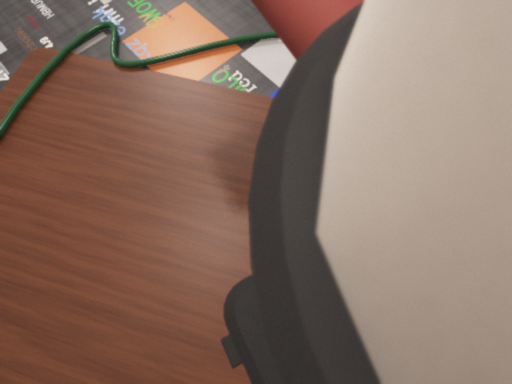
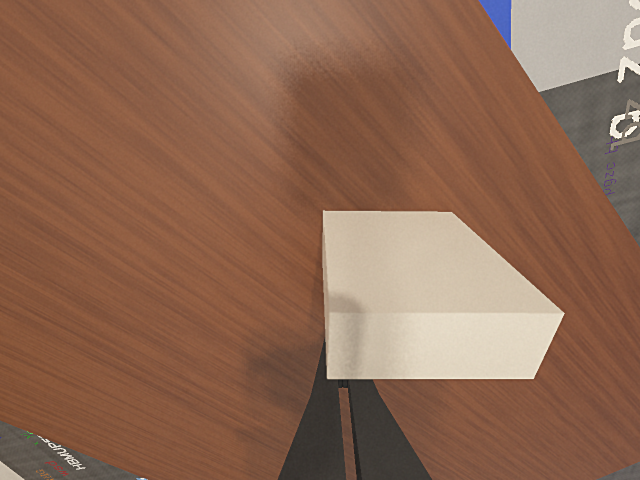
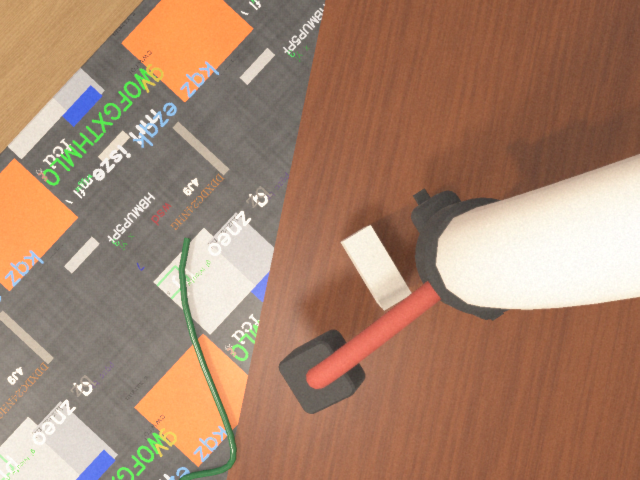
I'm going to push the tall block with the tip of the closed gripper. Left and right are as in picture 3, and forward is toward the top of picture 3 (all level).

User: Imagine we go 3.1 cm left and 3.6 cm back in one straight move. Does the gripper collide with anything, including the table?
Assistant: Yes
